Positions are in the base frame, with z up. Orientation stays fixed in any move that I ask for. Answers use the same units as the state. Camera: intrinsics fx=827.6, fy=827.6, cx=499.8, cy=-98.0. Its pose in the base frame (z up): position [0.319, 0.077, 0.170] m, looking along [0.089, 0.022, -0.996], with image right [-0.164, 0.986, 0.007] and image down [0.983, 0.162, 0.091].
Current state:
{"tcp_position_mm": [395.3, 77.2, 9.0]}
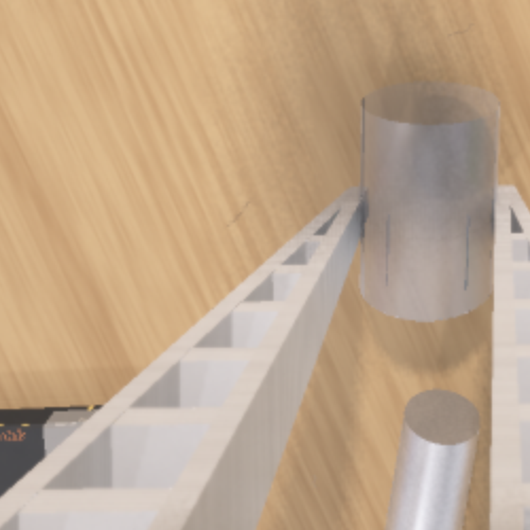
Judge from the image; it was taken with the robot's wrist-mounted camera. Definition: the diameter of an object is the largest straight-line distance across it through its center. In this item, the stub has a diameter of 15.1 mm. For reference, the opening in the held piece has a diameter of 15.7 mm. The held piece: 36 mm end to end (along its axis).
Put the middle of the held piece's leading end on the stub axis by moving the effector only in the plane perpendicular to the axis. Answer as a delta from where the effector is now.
[0.0, 7.3, 0.1]
